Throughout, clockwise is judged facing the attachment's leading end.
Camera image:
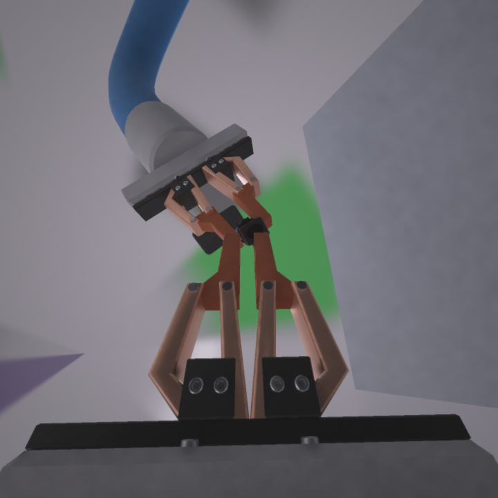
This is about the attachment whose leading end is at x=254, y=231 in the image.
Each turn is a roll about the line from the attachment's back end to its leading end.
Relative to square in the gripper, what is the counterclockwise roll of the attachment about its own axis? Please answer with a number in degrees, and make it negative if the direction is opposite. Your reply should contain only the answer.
-4
